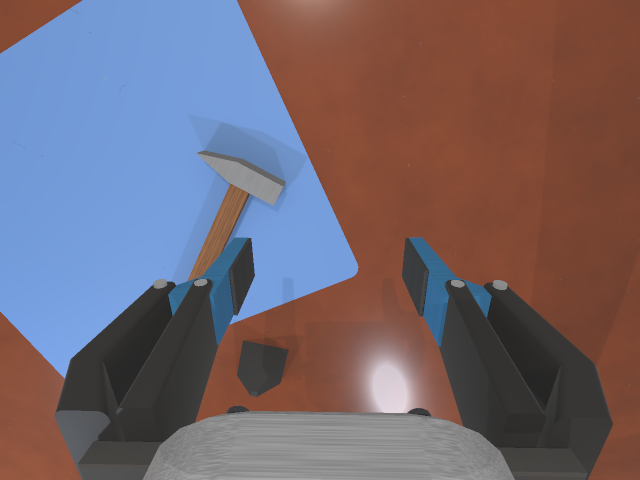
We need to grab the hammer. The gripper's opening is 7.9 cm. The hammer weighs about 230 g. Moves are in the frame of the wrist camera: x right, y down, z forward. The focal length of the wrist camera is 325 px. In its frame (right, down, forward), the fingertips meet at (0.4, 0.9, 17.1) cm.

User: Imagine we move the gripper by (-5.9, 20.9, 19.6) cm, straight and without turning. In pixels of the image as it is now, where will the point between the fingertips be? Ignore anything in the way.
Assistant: (271, 432)

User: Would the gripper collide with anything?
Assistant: No.

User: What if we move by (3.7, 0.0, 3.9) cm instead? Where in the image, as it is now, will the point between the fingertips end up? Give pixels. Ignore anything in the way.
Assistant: (383, 254)

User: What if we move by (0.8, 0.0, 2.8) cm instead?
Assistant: (340, 254)
